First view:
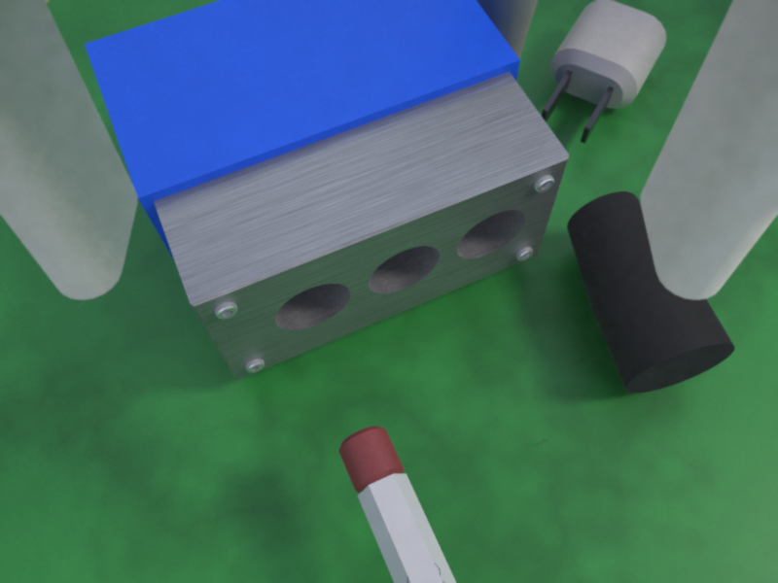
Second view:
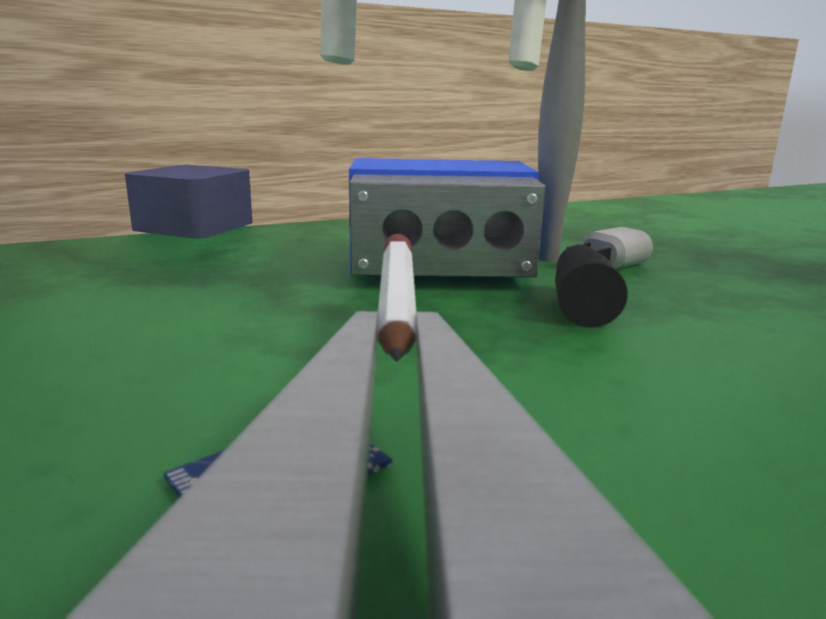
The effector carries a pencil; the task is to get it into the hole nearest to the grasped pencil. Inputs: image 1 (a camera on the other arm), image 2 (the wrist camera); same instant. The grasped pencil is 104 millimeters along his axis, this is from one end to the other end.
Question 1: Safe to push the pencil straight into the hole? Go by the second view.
Yes. It's lined up and straight, so push it straight in.
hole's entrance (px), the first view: (313, 307)
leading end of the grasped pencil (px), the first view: (360, 436)
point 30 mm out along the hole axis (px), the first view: (368, 429)
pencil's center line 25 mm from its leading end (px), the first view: (414, 557)
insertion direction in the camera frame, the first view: [-0.41, -0.80, 0.43]
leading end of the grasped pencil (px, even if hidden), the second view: (397, 246)
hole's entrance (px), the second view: (402, 229)
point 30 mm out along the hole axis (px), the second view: (402, 246)
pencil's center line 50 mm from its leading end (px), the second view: (397, 286)
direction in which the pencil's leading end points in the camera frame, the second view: [-0.02, -0.33, 0.94]
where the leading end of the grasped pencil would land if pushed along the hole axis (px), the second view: (398, 229)
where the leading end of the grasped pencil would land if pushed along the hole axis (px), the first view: (305, 310)

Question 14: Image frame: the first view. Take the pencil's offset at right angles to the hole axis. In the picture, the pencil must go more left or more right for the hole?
More right

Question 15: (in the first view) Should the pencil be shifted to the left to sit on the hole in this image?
No
